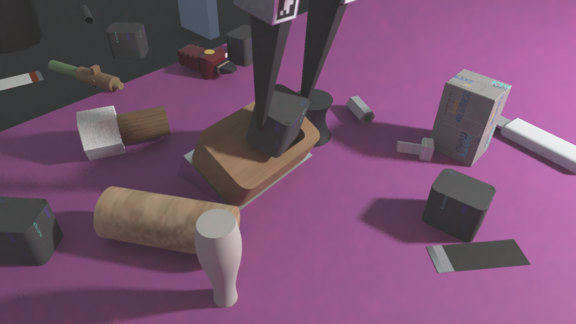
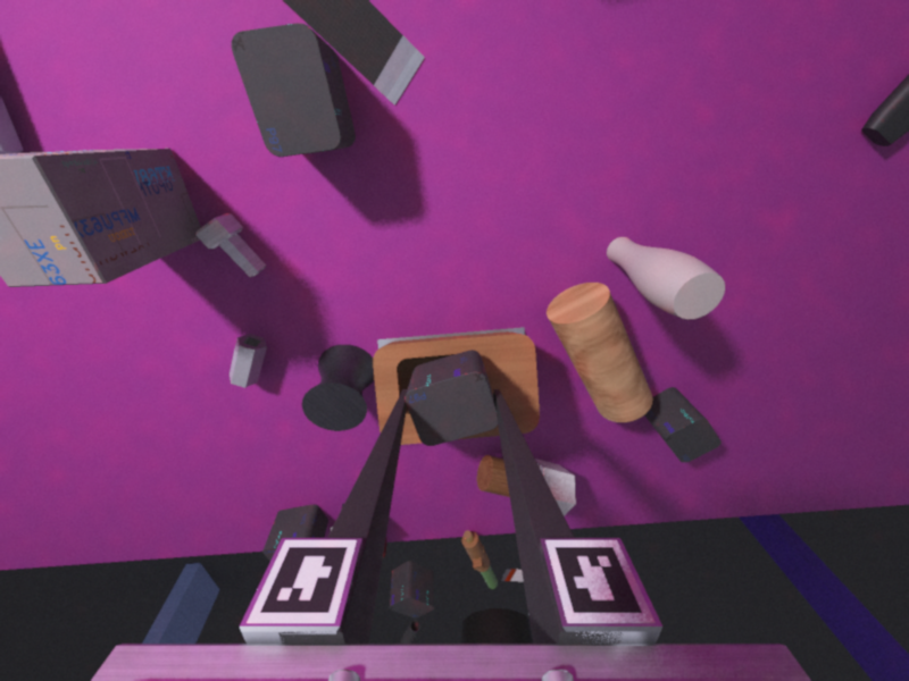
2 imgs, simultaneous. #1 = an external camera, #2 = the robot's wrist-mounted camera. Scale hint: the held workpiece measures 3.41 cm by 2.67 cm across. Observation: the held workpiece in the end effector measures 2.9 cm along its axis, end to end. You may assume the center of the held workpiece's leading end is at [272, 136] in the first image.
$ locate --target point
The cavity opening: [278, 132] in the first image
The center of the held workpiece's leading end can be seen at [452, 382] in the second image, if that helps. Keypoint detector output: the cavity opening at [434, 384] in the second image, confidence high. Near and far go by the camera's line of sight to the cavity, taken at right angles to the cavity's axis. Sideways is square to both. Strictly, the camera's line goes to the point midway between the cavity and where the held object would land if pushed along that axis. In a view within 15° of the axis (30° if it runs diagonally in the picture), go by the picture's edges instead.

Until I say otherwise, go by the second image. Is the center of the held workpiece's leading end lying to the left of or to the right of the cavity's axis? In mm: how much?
9.1 mm right

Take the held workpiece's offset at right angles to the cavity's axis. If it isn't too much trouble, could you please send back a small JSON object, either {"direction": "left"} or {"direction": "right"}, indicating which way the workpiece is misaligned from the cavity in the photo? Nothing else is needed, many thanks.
{"direction": "right"}

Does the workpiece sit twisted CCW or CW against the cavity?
It sits twisted 13° CCW.

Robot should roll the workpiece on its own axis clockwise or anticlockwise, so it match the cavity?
clockwise

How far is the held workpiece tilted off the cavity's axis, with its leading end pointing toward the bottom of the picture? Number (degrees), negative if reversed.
-12

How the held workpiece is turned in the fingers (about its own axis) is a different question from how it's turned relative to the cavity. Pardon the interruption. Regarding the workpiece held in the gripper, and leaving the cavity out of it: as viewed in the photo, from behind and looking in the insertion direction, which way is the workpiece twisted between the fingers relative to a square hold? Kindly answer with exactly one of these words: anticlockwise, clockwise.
anticlockwise

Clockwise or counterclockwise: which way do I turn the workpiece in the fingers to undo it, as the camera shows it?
clockwise

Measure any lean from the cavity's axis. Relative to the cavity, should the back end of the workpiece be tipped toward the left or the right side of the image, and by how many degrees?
Toward the right side, 2 degrees

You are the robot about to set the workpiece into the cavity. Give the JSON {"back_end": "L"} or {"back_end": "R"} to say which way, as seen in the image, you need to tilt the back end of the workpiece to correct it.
{"back_end": "R"}
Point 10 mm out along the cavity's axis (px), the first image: [283, 124]
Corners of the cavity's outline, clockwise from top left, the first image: [246, 129], [281, 107], [307, 135], [274, 159]
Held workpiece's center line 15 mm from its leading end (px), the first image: [277, 120]
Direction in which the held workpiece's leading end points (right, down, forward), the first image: [-0.26, 0.66, 0.71]
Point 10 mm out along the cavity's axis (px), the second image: [433, 388]
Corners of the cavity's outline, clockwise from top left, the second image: [395, 359], [467, 353], [472, 409], [400, 415]
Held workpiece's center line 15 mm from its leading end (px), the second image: [452, 395]
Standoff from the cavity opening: 3.9 mm
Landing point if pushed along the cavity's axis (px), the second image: [452, 380]
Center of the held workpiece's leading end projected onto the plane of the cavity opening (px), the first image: [270, 139]
